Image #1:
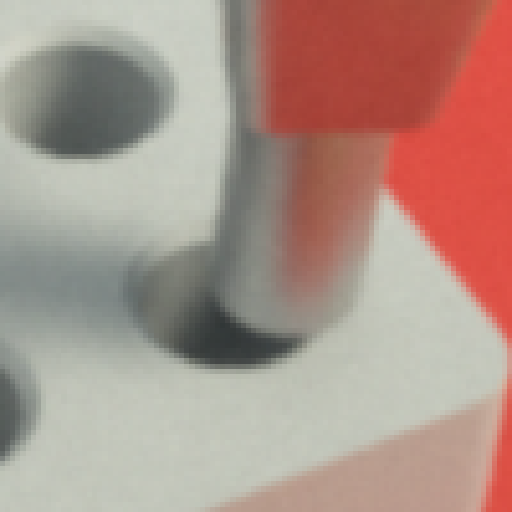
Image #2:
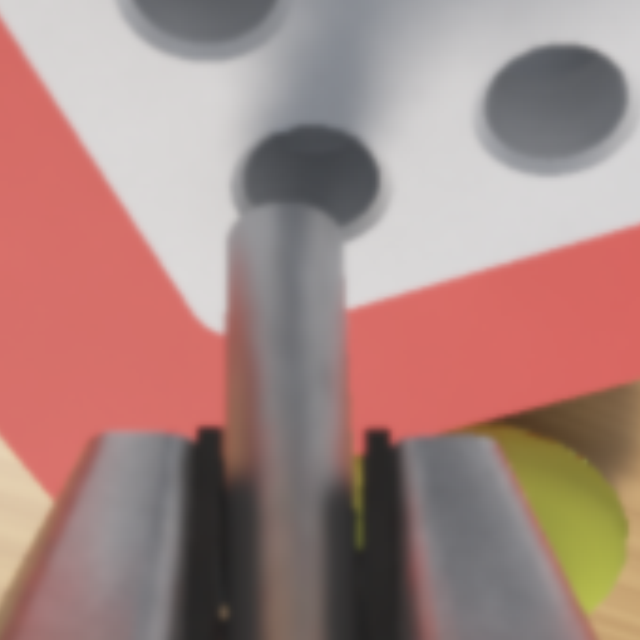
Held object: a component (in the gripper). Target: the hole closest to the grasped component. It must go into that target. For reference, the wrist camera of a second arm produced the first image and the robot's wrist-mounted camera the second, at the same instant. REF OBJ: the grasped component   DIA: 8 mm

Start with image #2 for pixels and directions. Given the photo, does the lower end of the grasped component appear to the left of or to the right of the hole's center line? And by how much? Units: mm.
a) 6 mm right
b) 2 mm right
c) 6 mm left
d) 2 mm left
d

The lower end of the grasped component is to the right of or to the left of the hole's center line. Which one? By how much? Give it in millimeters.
2 mm left

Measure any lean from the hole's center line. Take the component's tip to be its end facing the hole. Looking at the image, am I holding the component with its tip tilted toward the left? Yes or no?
Yes

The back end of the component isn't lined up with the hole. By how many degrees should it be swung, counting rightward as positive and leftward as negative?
-2°

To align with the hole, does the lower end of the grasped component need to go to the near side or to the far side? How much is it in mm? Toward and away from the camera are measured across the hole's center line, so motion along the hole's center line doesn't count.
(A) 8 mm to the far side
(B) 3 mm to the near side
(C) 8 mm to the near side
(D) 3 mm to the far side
B

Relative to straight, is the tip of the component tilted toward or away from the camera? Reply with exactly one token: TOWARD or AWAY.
TOWARD

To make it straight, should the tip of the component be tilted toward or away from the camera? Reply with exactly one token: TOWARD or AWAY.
AWAY
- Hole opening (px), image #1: (228, 292)
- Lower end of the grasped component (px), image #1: (285, 279)
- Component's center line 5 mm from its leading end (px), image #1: (297, 208)
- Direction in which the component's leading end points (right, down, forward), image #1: [-0.12, 0.65, 0.75]
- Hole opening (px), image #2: (311, 188)
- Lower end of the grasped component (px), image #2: (284, 245)
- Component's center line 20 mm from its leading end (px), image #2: (289, 484)
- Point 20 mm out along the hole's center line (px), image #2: (310, 410)
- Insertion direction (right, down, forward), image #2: [0.01, -0.77, 0.64]
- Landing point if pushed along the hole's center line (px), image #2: (285, 217)
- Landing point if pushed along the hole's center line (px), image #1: (281, 316)
